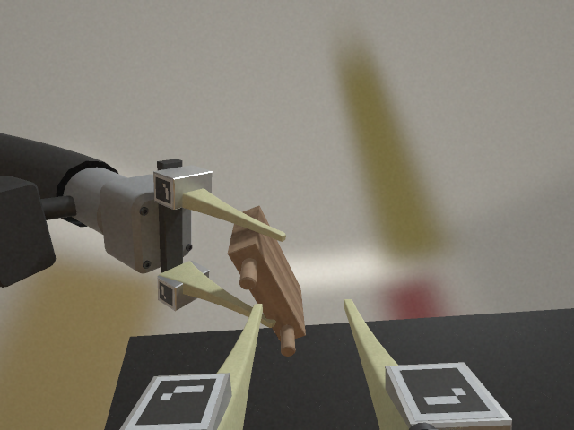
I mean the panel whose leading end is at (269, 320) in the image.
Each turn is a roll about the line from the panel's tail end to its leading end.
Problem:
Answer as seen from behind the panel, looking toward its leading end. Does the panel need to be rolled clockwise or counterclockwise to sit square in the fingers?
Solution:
Counterclockwise
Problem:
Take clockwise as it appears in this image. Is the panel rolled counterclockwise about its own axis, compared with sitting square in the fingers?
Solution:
Yes
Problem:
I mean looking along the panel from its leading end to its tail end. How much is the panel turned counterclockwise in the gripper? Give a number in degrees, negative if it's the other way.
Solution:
+29
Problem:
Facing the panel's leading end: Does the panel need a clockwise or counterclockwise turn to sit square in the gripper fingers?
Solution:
Clockwise
